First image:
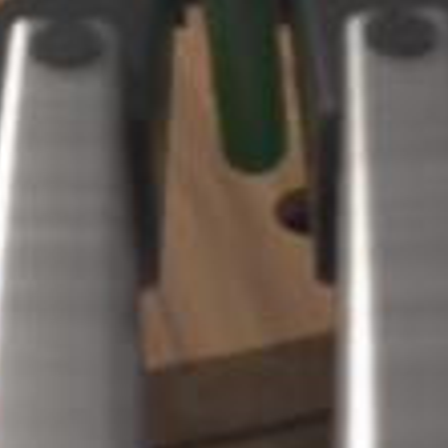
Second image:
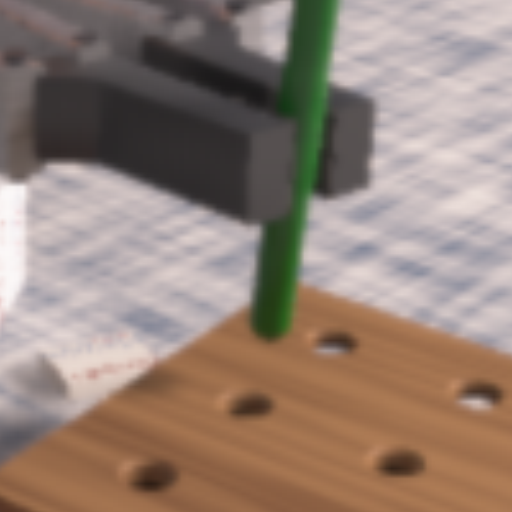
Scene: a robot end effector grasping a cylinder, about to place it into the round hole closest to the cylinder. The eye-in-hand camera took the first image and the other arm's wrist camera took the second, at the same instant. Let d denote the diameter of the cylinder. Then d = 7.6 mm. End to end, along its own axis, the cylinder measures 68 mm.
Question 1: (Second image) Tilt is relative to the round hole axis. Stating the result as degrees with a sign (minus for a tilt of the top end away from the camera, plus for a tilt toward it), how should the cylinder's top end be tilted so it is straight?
+3°
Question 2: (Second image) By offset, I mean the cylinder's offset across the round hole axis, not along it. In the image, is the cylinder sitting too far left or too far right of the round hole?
Right
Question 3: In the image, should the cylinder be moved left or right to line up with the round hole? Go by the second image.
Left
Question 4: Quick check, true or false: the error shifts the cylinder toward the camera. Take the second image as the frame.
False
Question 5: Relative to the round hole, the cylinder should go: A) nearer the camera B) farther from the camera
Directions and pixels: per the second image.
A
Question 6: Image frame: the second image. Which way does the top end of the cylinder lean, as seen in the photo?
Right
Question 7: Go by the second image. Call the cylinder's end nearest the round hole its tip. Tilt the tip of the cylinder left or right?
Right
